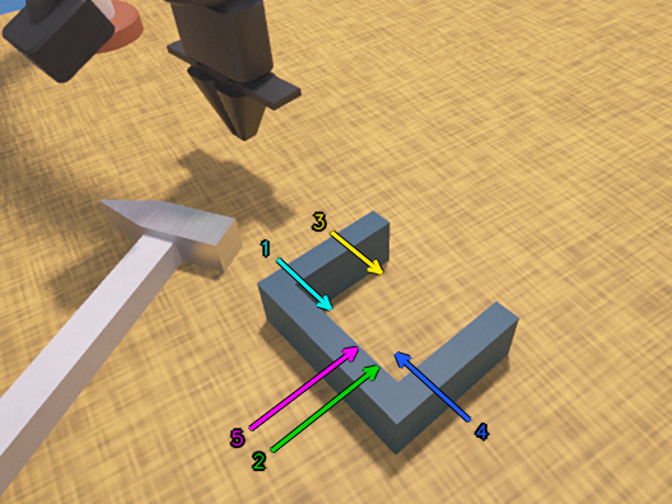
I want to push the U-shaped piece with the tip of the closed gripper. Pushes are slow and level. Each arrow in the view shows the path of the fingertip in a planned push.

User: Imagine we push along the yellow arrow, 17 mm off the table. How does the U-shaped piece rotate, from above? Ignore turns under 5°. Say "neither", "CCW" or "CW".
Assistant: CW
